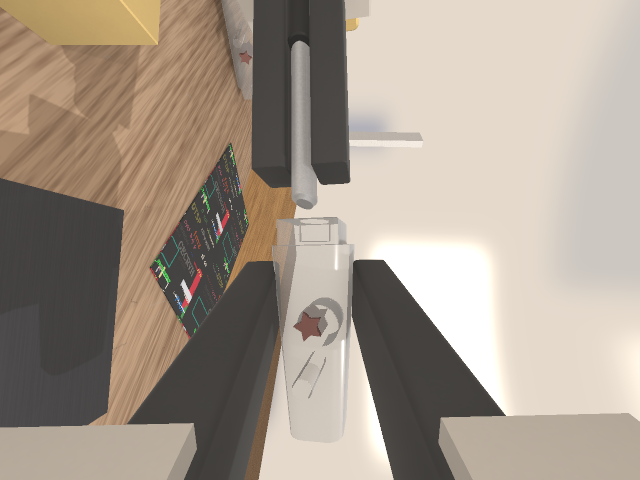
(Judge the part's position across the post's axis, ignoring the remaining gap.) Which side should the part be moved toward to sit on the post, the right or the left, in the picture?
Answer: left
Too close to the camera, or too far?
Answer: Too close.
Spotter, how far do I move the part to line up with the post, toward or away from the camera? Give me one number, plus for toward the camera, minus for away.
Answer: -3.7 mm
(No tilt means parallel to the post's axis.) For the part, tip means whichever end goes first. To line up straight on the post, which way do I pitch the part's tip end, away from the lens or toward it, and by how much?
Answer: Away from the lens, 6.3°
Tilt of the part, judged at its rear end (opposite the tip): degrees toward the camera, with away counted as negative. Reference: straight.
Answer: -6.3°
